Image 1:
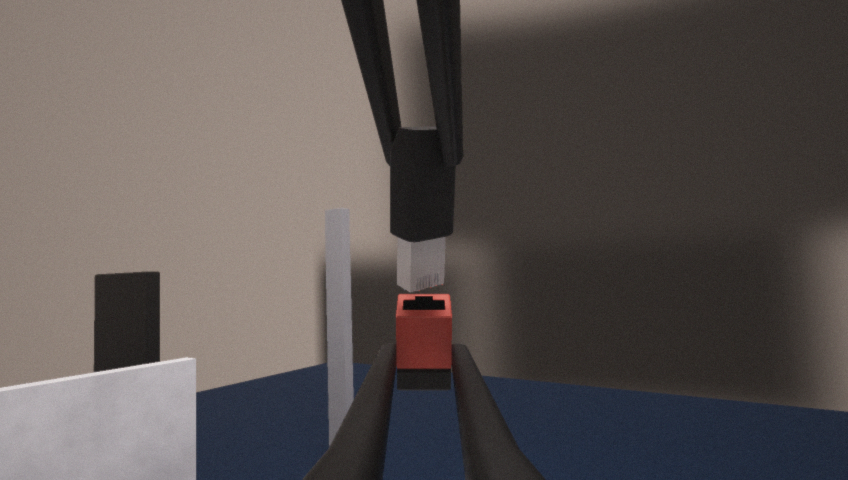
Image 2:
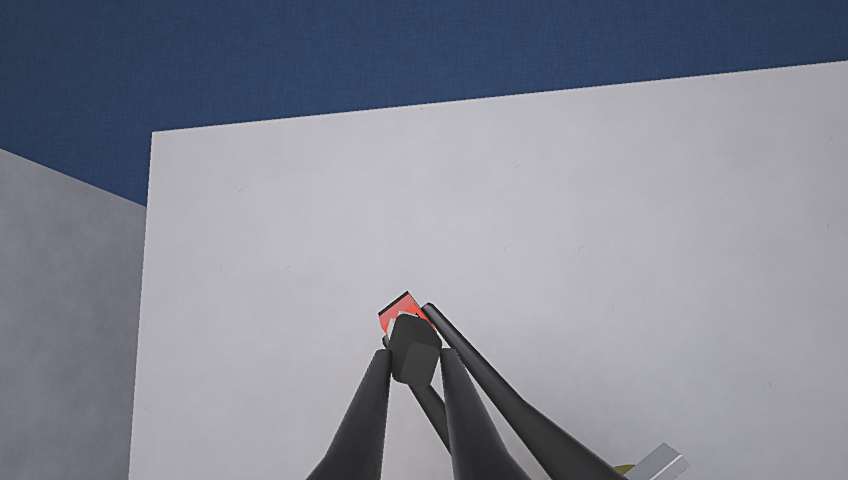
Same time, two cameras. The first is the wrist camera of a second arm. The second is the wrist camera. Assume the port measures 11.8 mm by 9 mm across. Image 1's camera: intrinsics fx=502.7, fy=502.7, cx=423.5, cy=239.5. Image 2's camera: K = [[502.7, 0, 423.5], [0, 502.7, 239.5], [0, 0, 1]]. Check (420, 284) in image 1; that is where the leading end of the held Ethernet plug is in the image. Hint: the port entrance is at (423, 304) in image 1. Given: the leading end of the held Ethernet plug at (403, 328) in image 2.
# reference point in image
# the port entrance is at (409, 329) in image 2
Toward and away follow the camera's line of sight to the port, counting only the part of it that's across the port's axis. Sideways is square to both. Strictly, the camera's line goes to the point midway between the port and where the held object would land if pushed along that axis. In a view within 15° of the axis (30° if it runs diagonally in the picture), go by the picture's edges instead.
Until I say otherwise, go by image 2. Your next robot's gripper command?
Roll the held Ethernet plug 36 deg clockwise, as seen from its tail end. Move the held Ethernet plug 1.7 mm to the right and 2.8 mm further from the camera. Then slide it straight in.
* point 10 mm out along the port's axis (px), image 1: (423, 271)
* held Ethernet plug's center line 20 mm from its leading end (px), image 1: (422, 216)
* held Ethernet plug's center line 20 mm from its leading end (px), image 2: (410, 342)
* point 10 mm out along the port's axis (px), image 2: (412, 337)
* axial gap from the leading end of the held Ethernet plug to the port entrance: 4.7 mm
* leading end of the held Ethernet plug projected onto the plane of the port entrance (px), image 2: (402, 324)
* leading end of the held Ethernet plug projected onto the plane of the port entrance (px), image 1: (420, 299)
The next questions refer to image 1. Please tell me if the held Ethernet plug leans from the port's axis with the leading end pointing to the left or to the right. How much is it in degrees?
1 deg left
